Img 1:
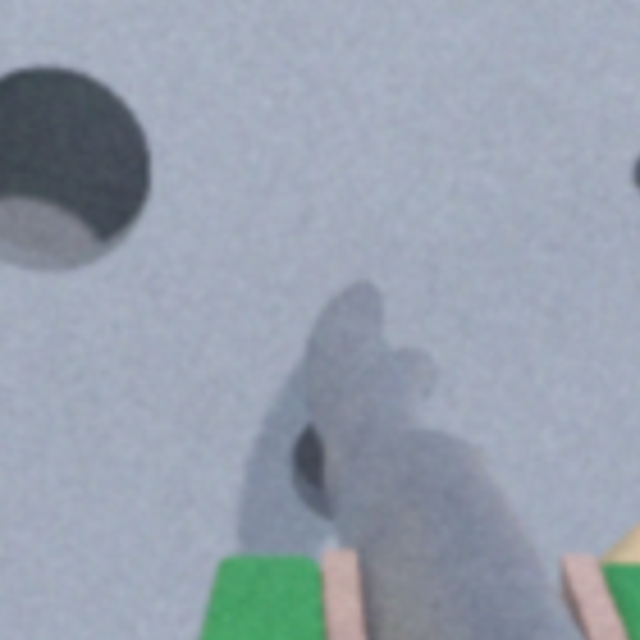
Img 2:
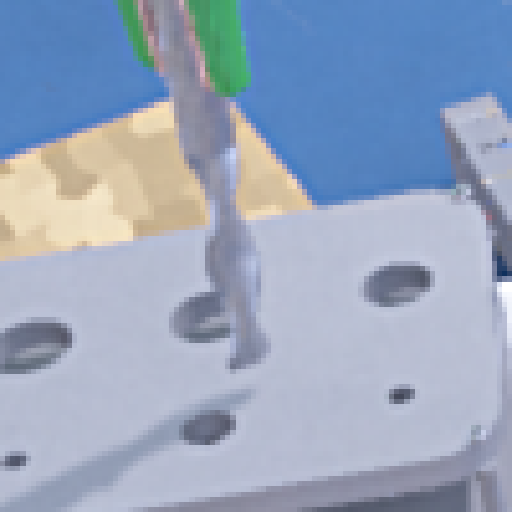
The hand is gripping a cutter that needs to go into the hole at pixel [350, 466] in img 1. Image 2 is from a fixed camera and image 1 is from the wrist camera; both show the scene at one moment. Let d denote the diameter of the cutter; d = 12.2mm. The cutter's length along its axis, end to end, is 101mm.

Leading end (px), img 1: (355, 340)
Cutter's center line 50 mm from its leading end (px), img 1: (409, 486)
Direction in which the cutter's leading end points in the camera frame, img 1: [-0.03, -0.12, 0.99]
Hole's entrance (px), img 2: (208, 428)
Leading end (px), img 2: (249, 358)
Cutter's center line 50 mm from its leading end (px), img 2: (213, 168)
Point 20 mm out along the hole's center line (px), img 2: (186, 357)
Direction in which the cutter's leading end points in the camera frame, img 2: [0.04, 0.78, 0.62]
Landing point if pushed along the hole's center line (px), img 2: (259, 389)
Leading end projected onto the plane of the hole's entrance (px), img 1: (352, 315)
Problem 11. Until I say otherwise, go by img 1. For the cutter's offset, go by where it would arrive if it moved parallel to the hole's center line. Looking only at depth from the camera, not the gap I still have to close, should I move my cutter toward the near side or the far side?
Toward the far side.
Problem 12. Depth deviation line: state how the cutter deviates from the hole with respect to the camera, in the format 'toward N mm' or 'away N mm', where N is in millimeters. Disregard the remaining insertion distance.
toward 15.9 mm
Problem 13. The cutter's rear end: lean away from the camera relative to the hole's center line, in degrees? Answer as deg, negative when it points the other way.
-3
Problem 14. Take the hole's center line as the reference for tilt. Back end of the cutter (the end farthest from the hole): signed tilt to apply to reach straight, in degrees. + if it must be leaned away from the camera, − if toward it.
3°
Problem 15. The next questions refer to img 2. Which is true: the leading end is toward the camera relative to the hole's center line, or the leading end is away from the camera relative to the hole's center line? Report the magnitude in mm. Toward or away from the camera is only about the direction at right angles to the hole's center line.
Away, 9.1 mm
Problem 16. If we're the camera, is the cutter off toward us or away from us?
away from us
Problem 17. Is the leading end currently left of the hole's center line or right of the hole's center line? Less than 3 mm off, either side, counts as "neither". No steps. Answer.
Right
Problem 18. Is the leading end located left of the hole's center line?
No
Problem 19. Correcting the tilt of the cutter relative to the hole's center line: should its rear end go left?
Yes
